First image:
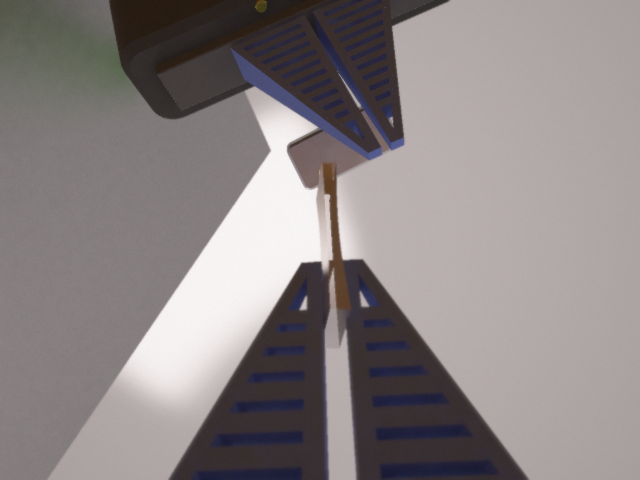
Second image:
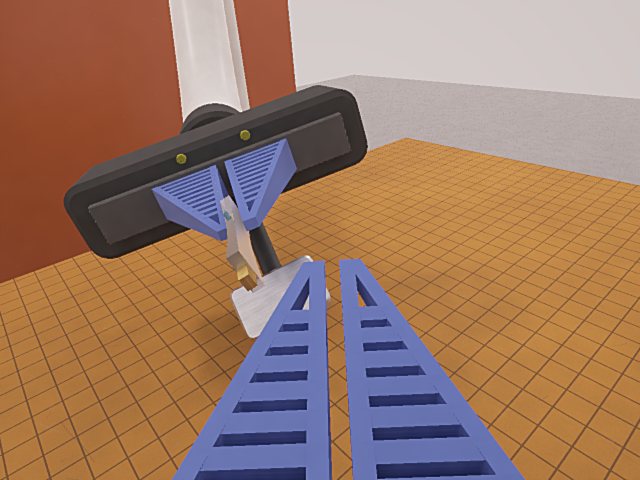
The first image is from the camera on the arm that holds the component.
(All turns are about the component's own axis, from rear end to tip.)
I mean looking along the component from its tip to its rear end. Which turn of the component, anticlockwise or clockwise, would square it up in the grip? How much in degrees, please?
Clockwise, 12 degrees
